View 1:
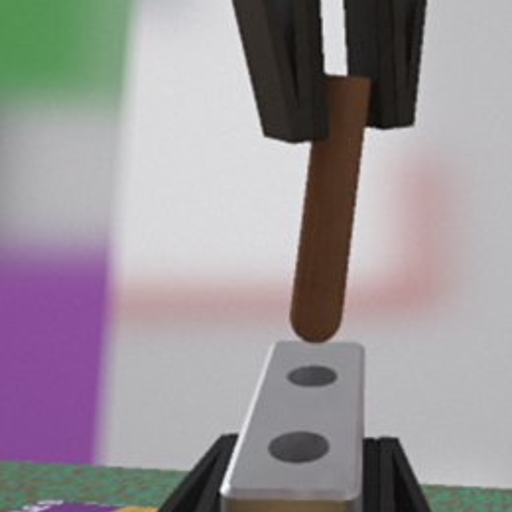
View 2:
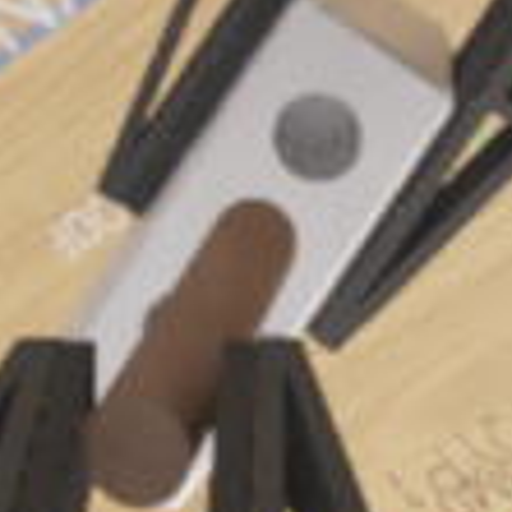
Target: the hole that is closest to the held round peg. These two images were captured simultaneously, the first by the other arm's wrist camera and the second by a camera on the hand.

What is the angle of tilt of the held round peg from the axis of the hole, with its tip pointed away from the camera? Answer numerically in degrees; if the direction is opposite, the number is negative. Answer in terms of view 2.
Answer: -1.6
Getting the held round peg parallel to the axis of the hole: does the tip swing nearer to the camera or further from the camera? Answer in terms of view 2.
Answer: further
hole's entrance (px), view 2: (317, 137)
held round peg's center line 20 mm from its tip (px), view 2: (193, 349)
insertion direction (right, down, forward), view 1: [-0.01, 1.00, 0.05]
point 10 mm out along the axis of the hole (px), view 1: (299, 363)
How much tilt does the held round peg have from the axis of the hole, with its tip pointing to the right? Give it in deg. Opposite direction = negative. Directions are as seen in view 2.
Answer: 7.1
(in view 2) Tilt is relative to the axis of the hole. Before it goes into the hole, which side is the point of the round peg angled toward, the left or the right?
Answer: It's angled toward the right.
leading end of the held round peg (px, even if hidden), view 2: (263, 227)
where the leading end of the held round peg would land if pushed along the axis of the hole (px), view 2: (276, 173)
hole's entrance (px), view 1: (299, 446)
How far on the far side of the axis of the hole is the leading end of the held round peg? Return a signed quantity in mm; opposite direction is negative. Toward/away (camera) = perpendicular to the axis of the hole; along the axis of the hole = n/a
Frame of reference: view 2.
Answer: 3.6
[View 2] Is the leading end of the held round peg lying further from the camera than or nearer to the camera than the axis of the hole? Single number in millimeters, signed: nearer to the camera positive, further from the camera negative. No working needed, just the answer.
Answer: -3.6
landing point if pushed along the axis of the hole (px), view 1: (312, 428)
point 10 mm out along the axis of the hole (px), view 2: (309, 184)
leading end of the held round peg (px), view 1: (312, 341)
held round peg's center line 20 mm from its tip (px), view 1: (332, 180)
